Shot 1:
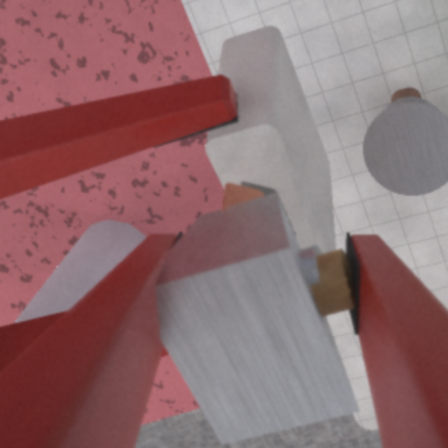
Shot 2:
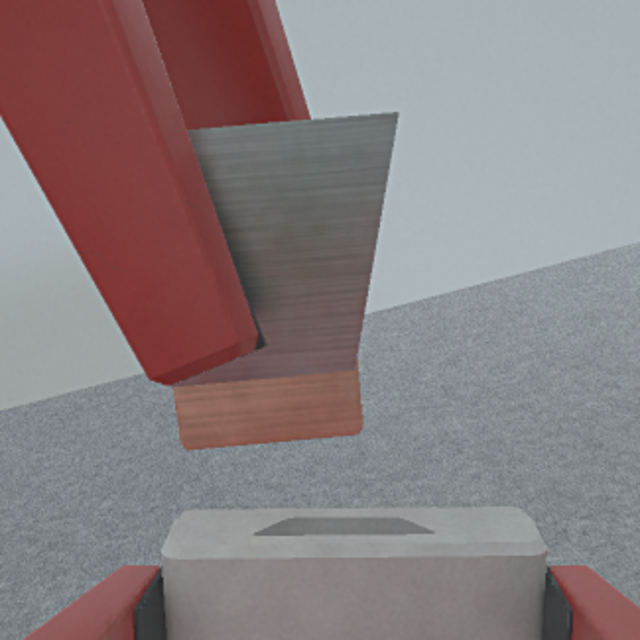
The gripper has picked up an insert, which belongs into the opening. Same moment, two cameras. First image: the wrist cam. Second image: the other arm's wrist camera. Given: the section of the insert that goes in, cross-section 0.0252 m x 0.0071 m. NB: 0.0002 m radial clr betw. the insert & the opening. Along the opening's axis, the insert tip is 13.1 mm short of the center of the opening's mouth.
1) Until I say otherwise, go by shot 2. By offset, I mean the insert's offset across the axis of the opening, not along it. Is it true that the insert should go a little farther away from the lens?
No

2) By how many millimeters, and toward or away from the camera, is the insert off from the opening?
1 mm away from the camera.

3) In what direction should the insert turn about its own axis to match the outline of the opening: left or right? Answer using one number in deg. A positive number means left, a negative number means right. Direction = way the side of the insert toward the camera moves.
0

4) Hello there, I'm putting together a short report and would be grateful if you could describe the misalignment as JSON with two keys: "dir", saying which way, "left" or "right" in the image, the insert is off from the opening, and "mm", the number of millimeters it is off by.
{"dir": "left", "mm": 10}

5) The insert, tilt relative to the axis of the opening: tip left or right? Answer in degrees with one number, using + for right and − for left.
5

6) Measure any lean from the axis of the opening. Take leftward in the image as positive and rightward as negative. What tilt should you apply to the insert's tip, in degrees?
5°

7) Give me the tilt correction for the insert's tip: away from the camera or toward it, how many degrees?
Away from the camera, 2°

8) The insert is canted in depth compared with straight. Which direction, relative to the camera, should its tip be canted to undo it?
Away from the camera
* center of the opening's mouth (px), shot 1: (272, 218)
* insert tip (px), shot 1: (260, 222)
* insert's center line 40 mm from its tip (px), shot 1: (253, 351)
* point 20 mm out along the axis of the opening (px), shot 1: (270, 275)
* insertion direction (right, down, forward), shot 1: [0.00, -0.59, 0.81]
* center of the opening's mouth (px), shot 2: (344, 525)
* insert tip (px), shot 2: (273, 437)
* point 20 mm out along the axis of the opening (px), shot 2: (343, 389)
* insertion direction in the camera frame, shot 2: [0.00, 0.96, 0.29]
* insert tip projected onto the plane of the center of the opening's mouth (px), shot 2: (276, 524)
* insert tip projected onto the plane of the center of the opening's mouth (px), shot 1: (262, 187)
